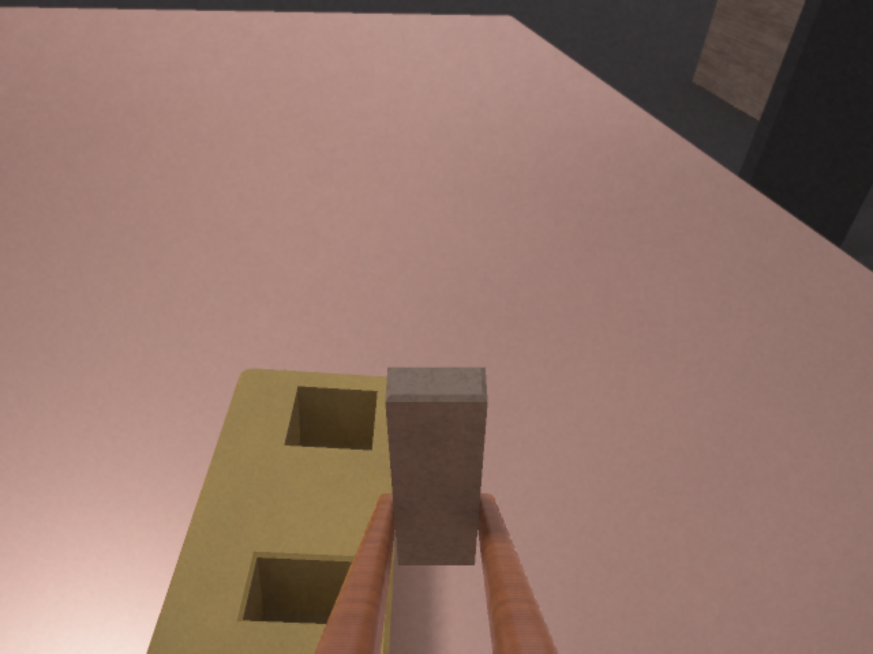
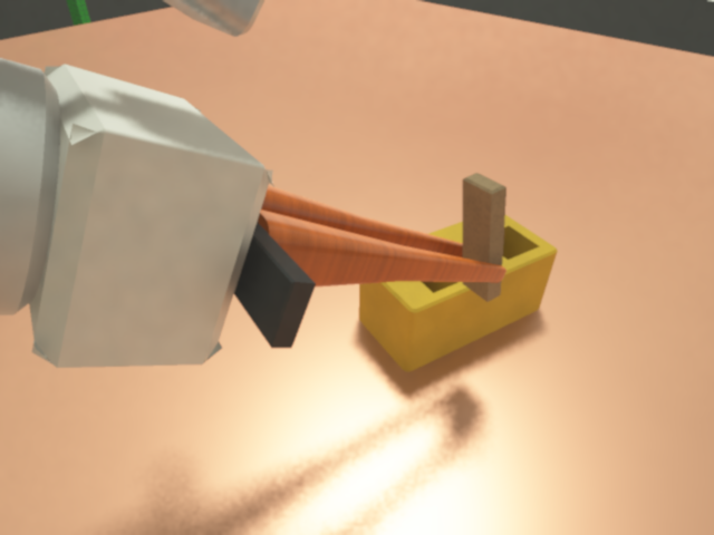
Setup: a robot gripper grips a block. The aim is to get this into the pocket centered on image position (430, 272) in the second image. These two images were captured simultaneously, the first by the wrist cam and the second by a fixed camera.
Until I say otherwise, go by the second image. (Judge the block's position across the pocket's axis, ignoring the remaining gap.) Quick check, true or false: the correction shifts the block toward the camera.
False
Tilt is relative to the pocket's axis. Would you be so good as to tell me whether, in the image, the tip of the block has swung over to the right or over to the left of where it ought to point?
It has swung 8° over to the right.
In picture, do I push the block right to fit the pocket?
No
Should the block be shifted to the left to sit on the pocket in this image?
Yes
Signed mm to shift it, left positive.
23 mm
